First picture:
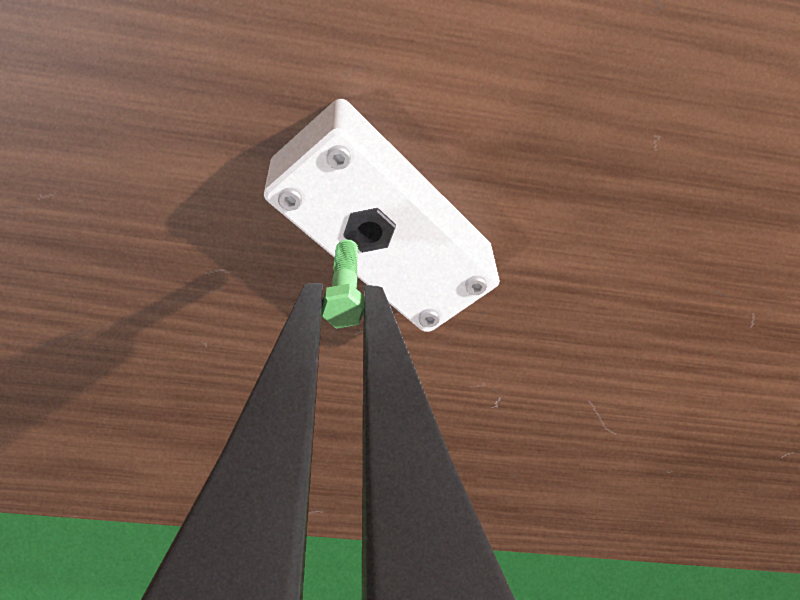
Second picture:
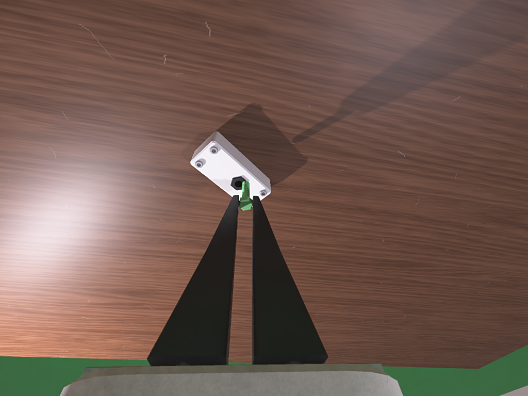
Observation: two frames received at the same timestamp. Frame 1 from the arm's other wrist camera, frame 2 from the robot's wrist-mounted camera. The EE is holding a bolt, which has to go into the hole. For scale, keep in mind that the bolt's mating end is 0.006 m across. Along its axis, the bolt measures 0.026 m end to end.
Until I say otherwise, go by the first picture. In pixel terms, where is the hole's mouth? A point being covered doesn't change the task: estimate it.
(369,232)

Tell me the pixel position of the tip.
(346,248)

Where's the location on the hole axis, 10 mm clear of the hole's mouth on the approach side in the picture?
(369,255)

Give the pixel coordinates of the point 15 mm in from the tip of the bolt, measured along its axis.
(344,283)

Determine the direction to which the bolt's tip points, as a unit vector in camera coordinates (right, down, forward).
[-0.02, -0.60, 0.80]

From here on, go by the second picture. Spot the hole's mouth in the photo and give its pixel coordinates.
(238,184)

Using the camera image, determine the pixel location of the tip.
(245,183)

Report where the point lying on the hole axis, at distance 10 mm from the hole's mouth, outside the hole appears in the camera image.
(238,191)

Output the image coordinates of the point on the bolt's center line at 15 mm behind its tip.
(245,195)

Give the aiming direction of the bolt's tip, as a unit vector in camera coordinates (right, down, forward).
[-0.05, -0.63, 0.77]

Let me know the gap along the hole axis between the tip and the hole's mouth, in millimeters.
3

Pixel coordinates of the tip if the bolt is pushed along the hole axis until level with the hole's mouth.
(246,181)

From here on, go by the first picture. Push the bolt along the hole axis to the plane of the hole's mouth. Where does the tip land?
(347,241)

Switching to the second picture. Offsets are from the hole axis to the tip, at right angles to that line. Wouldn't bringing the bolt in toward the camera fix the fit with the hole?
No

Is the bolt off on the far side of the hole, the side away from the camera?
No

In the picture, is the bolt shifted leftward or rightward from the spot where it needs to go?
It's shifted rightward.

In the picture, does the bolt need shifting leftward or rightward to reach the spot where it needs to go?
It needs shifting leftward.
